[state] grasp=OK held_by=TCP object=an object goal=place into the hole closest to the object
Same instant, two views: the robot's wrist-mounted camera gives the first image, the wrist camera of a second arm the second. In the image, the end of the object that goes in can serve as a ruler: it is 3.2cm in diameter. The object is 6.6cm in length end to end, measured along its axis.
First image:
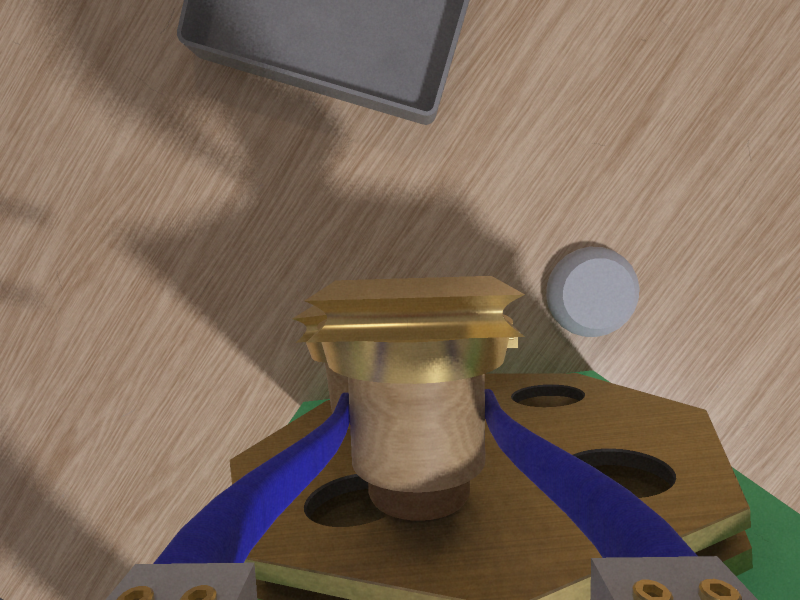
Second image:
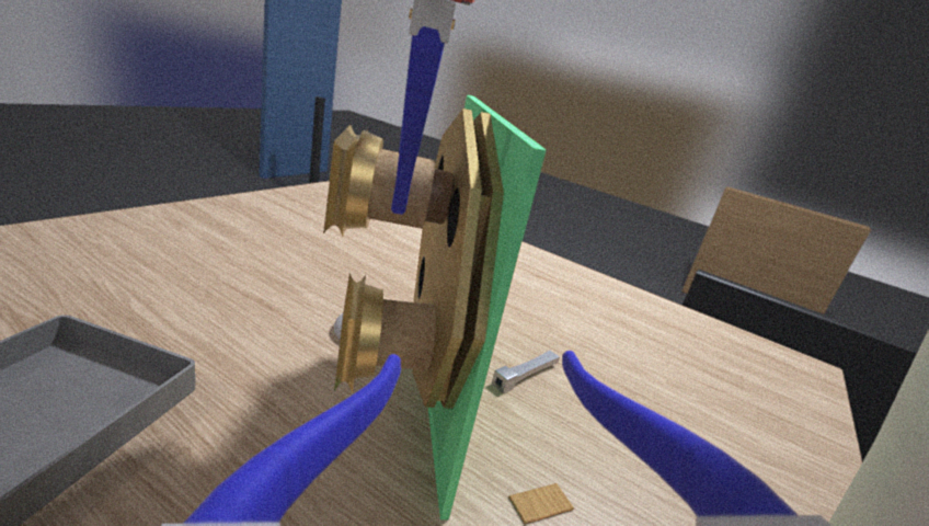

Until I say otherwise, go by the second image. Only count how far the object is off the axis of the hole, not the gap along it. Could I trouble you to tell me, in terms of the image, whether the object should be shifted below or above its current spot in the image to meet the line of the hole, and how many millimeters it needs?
Below, 10.3 mm
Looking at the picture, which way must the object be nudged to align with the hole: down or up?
Down
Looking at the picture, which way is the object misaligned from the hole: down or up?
Up
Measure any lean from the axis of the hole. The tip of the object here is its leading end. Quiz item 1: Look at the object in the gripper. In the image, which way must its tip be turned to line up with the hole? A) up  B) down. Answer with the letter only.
A
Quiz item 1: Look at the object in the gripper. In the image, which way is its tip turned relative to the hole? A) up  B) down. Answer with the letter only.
B
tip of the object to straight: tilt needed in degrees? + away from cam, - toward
+4.3°
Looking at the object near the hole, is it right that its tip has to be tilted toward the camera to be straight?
No
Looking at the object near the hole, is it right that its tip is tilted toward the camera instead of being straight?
Yes
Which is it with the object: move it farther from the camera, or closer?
Move it closer to the camera, 18.5 mm.
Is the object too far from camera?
Yes
